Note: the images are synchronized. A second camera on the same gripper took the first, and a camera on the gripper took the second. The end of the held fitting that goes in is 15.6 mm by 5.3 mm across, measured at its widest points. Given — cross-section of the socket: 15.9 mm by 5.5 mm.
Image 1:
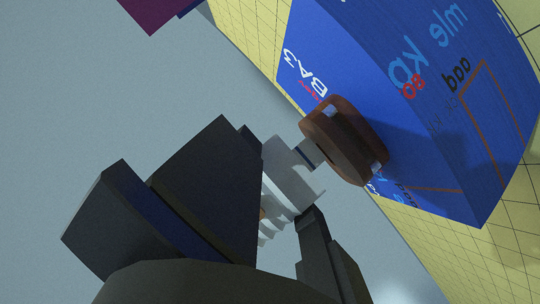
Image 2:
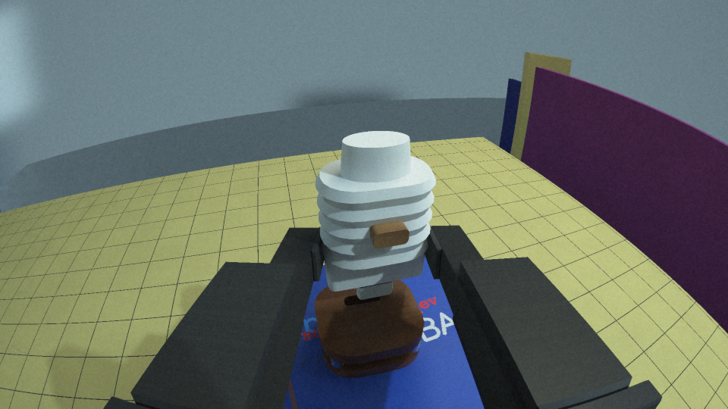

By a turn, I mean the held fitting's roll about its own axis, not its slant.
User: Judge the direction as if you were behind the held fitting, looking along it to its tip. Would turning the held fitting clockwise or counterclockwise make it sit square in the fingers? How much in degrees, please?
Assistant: clockwise, 14°
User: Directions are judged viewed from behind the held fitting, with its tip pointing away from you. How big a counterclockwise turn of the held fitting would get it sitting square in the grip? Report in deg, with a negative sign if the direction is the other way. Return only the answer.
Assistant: -14
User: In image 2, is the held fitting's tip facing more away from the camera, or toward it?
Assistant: away
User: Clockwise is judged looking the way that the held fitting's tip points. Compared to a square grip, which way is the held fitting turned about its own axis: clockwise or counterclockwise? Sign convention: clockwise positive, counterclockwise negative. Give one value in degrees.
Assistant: -14
